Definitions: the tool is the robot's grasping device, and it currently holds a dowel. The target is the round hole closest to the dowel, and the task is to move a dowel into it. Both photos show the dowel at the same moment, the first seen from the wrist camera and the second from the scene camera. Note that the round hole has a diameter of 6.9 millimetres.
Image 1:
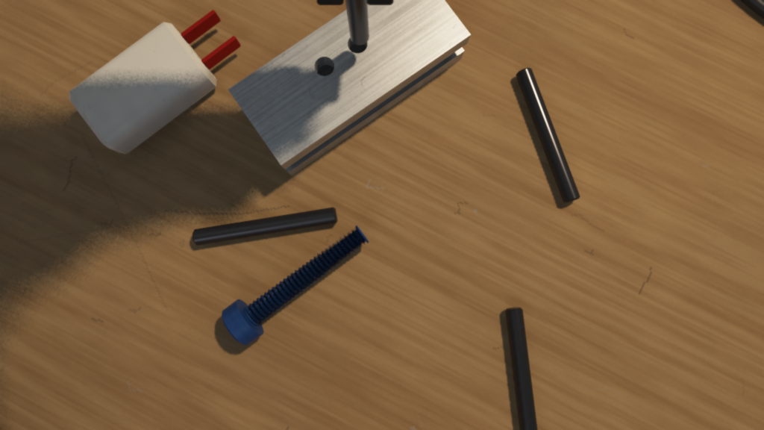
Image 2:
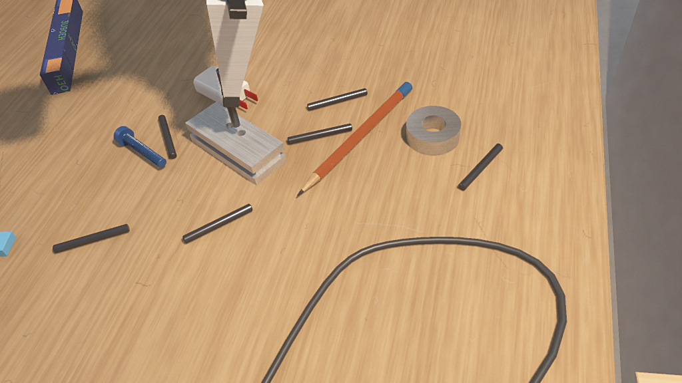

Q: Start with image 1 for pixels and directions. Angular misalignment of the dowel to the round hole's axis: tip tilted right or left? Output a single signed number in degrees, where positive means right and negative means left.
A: 0.0
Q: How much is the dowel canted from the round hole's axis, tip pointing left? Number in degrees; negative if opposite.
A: 0.0
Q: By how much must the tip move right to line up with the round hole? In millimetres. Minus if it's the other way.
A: -1
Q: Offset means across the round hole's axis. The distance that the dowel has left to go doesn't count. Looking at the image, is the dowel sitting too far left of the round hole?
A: No
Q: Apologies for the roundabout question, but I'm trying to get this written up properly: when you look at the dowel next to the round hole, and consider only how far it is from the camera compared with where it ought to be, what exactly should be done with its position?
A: Move it farther from the camera
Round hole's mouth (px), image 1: (357, 43)
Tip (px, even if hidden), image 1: (359, 37)
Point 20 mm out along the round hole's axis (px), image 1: (354, 14)
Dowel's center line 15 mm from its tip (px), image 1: (357, 13)
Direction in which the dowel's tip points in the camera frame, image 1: [0.00, 0.10, 1.00]
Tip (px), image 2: (236, 125)
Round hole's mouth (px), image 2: (241, 132)
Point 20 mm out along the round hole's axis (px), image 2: (235, 113)
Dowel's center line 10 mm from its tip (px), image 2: (233, 115)
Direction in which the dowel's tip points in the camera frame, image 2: [0.08, 0.66, 0.75]
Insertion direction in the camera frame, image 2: [0.08, 0.66, 0.75]
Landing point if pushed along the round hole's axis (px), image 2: (239, 134)
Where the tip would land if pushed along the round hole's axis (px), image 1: (361, 49)
